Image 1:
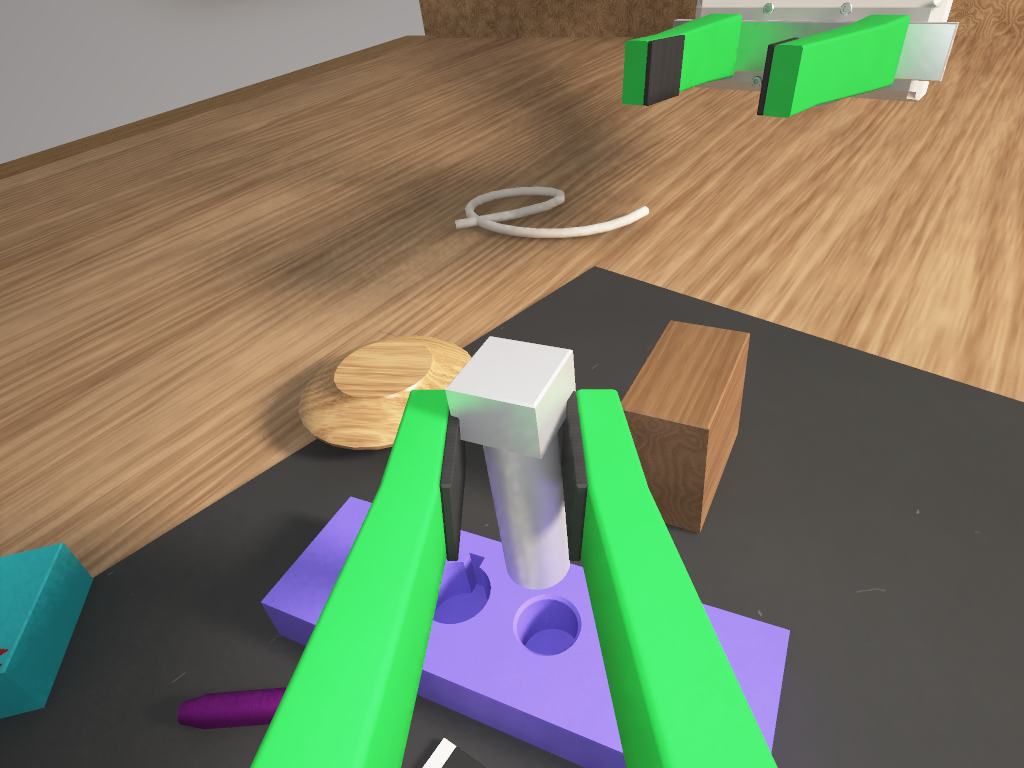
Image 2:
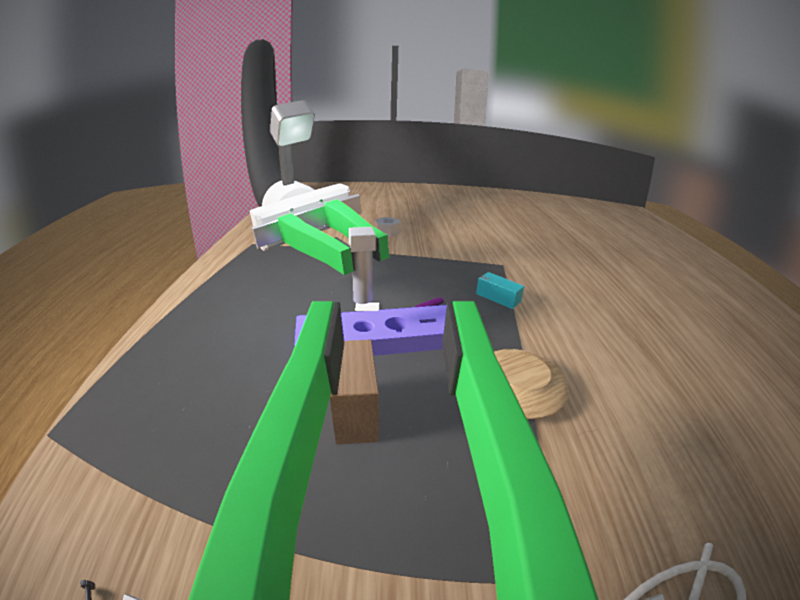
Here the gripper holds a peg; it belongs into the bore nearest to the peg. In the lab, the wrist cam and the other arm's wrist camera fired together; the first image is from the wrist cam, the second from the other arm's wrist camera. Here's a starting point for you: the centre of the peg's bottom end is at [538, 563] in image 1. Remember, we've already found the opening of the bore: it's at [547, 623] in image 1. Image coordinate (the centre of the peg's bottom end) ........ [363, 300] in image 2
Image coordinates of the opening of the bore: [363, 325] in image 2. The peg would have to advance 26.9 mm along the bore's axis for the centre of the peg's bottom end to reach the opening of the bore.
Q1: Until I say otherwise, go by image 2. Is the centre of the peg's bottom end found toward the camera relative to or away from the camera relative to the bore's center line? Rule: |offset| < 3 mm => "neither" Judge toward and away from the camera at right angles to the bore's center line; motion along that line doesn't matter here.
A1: neither
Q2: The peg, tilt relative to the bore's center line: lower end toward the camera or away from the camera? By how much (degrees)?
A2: 0°
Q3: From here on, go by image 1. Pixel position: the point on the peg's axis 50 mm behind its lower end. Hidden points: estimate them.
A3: [516, 415]
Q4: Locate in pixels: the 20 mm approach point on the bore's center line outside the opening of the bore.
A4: [540, 580]
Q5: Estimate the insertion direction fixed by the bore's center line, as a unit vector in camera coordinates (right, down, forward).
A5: [0.11, 0.79, 0.60]
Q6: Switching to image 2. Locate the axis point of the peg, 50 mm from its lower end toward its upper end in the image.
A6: [362, 245]
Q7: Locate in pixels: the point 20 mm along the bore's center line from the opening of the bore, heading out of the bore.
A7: [363, 306]
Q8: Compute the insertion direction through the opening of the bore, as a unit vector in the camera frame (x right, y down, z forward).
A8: [-0.03, 0.86, 0.50]
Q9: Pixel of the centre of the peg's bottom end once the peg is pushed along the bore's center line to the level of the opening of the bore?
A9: [363, 325]
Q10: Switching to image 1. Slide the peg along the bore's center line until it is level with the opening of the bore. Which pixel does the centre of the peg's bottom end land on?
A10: [546, 623]
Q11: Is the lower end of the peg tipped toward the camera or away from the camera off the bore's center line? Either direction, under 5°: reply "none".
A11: none
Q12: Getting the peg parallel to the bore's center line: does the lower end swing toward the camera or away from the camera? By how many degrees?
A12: 0°
